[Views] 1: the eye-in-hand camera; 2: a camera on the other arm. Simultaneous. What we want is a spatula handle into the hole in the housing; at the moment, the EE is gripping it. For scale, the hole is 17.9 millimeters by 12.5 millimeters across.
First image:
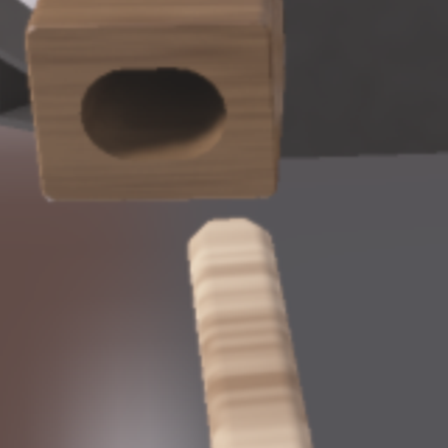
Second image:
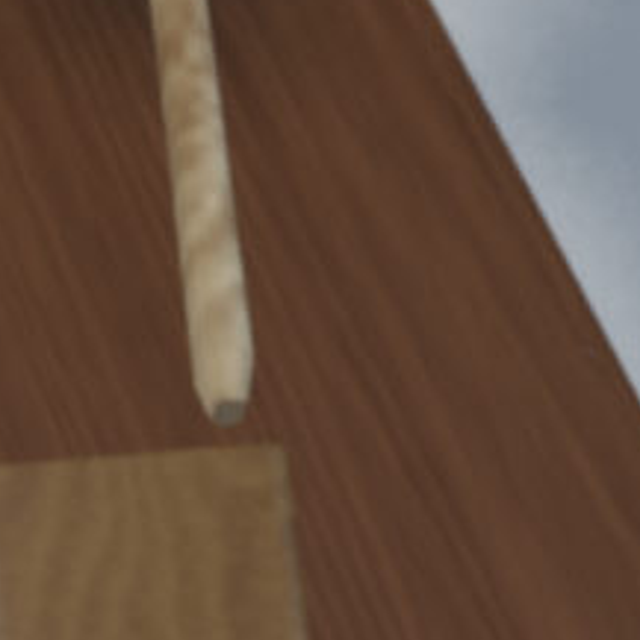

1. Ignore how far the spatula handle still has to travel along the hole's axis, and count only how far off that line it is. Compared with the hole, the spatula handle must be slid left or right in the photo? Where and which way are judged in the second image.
Left

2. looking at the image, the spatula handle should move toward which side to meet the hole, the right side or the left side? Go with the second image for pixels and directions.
the left side

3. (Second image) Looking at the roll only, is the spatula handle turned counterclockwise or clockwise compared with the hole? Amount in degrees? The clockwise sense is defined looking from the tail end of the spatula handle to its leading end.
0°

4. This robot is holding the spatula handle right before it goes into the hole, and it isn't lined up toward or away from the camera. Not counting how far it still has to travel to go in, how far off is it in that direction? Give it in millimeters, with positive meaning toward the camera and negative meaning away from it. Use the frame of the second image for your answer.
-10 mm

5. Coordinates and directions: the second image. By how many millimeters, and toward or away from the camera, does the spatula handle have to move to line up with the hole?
10 mm toward the camera.

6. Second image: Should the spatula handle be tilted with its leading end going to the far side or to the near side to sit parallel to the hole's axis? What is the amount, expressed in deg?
7° to the far side

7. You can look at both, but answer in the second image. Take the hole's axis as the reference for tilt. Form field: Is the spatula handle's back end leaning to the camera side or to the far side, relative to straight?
The back end leans 7° to the far side.
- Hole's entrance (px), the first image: [153, 114]
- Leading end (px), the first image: [227, 229]
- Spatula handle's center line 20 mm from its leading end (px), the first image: [241, 316]
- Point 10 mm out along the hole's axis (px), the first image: [146, 151]
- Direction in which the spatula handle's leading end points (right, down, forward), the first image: [-0.16, -0.48, 0.86]
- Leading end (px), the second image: [228, 412]
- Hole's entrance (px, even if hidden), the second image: [117, 498]
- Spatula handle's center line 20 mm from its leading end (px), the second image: [204, 214]
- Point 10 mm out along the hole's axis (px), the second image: [106, 382]
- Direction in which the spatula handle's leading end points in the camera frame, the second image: [0.10, 0.88, -0.46]
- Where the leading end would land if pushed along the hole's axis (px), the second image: [240, 511]
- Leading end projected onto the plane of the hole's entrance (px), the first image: [231, 194]
